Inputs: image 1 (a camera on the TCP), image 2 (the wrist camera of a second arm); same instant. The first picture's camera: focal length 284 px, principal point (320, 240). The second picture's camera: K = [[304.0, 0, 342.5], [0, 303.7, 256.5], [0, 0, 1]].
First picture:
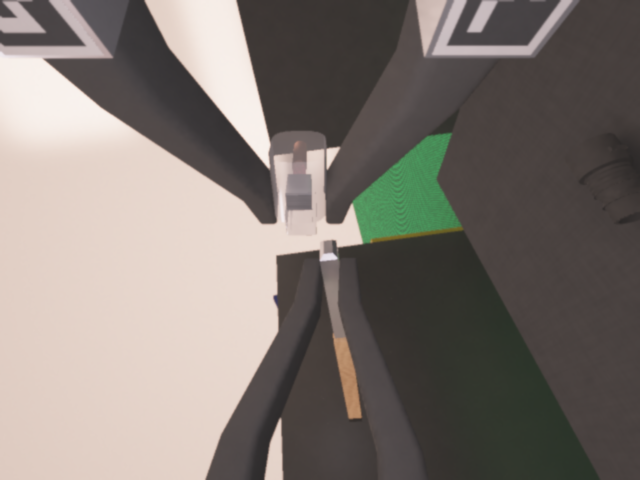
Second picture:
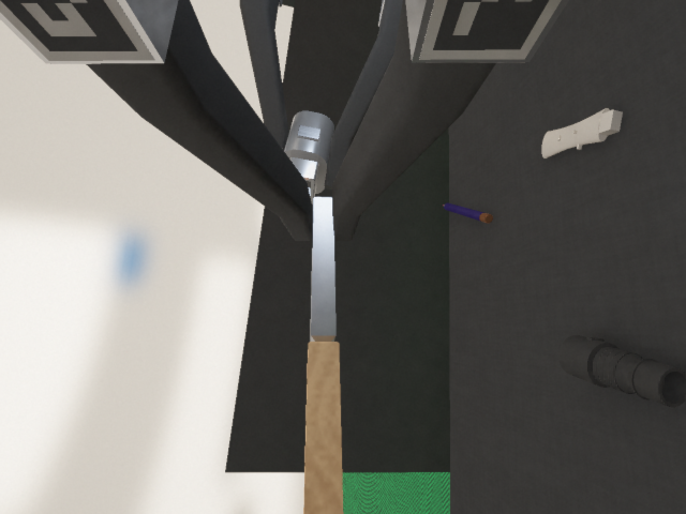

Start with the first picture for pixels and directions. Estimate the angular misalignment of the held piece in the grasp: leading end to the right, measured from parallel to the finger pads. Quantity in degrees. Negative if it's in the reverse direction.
0
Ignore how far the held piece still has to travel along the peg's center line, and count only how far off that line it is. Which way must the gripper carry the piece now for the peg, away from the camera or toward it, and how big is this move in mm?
Toward the camera, 5.9 mm.
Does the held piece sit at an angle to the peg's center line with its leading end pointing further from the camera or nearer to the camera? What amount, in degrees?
further, 5 deg
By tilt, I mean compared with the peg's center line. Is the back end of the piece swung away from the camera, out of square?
No
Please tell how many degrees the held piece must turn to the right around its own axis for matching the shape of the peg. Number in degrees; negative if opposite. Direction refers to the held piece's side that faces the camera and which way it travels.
-1
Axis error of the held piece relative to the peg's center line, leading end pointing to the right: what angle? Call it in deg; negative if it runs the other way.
-8
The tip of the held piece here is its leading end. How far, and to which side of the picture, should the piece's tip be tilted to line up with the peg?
8° to the right
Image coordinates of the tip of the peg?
(327, 246)
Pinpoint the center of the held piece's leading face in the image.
(302, 222)
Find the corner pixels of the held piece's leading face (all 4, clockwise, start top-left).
(288, 210), (316, 210), (316, 235), (286, 236)
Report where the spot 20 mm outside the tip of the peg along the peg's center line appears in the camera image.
(321, 209)
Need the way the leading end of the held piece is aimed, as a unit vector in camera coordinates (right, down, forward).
[0.00, 0.77, 0.64]
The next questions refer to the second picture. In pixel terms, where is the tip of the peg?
(322, 204)
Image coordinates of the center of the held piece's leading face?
(300, 190)
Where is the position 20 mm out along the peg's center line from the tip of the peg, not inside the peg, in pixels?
(322, 171)
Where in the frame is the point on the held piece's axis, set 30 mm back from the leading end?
(311, 144)
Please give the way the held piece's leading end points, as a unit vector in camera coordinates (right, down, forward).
[-0.12, 0.88, -0.45]
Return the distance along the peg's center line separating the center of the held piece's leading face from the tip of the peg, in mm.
11.7 mm
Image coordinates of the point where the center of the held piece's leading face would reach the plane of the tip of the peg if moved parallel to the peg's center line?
(299, 210)
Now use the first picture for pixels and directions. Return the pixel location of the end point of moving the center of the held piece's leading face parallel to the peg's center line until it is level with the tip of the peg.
(306, 243)
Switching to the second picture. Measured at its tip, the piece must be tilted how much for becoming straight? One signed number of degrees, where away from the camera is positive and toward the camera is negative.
-4°
